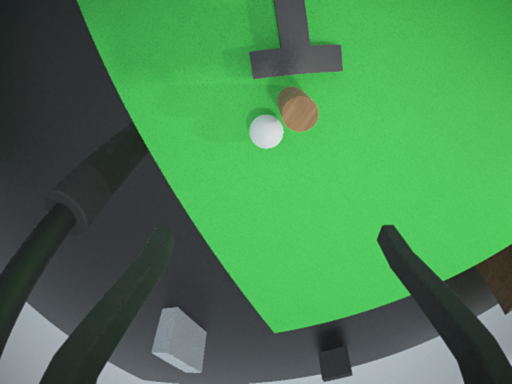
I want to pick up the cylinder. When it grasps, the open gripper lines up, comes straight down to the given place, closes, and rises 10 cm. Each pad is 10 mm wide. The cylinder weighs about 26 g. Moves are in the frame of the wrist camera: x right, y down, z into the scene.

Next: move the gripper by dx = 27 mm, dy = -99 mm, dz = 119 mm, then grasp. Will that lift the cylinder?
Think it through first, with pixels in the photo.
Open fingertips: [245, 106] and [342, 109]
Their height above the table: 28 mm
Way in: clear.
The fingers overlap it by 25 mm from their tips.
Width at the pads: 31 mm
Once gripped, the pads press on it head-on.
Weight: about 26 g
Center of mass: [295, 107], 1 mm horizontally from the middle of where it's gripped
The pads can hold that.
Answer: Yes
